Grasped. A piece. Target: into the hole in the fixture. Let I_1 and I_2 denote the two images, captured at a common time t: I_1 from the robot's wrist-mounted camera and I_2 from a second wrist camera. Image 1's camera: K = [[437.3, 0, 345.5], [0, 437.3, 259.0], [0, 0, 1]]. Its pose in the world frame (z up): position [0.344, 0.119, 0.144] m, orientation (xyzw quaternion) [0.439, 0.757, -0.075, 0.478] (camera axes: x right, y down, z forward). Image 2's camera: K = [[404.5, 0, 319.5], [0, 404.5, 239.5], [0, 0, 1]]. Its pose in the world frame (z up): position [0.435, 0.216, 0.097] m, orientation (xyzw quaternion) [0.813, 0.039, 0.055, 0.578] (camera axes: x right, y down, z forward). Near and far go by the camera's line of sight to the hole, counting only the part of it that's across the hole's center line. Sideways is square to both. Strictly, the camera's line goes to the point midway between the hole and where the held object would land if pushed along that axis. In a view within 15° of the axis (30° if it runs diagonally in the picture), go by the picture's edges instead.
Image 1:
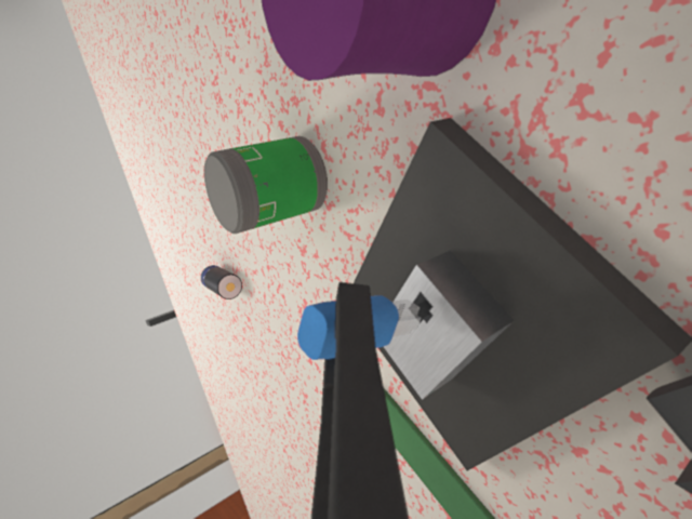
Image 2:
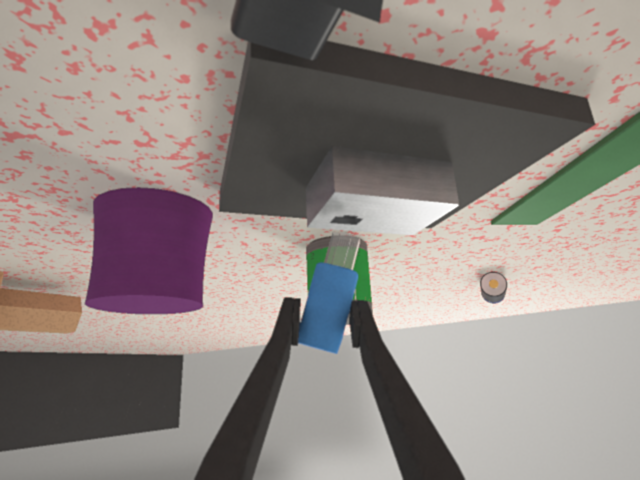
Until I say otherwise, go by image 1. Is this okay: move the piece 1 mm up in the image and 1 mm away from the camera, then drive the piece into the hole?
No. Swing the piece's back end 12 deg down in the image and 14 deg away from the camera, pivoting on its tip. Turn it 23 deg clockwise, as seen from its back end. Then make that move, and push it straight in.
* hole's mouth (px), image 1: (420, 307)
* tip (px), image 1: (409, 316)
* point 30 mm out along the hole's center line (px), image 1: (363, 337)
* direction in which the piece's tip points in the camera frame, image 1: [0.75, -0.02, 0.66]
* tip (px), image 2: (346, 236)
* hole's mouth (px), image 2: (346, 220)
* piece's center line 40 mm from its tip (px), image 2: (322, 328)
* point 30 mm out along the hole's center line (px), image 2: (351, 288)
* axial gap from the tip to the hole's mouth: 8 mm
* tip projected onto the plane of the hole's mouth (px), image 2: (345, 219)
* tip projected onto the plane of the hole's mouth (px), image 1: (423, 308)
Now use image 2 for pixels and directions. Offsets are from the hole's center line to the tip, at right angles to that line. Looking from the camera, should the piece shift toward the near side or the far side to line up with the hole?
Far side
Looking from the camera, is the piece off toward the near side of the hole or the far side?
Near side
